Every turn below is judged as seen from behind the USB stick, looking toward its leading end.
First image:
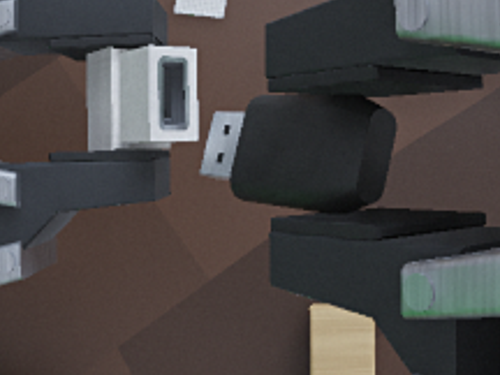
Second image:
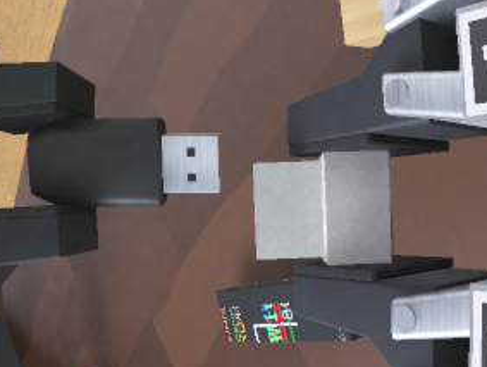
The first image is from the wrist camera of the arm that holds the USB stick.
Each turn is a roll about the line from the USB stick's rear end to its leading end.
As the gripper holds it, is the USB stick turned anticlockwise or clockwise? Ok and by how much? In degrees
16° clockwise
